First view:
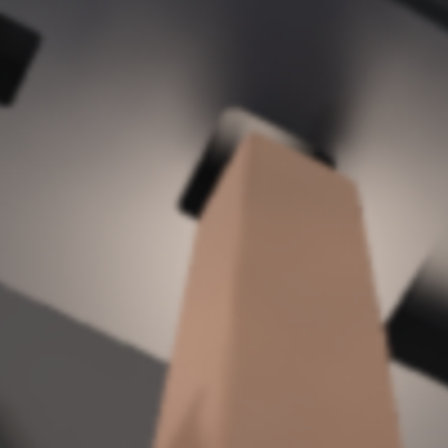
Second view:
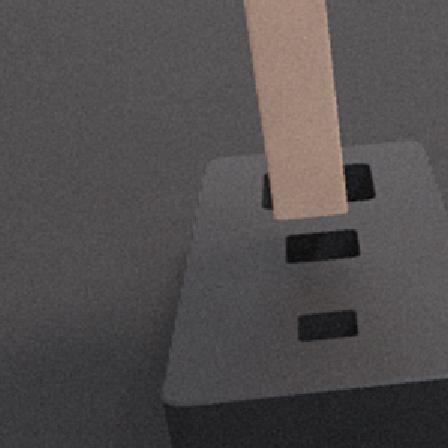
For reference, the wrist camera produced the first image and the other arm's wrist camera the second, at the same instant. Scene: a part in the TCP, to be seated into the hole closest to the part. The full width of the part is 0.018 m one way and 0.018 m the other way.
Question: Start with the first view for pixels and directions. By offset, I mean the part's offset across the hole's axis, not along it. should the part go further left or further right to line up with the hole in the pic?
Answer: further left
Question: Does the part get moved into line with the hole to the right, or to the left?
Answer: left
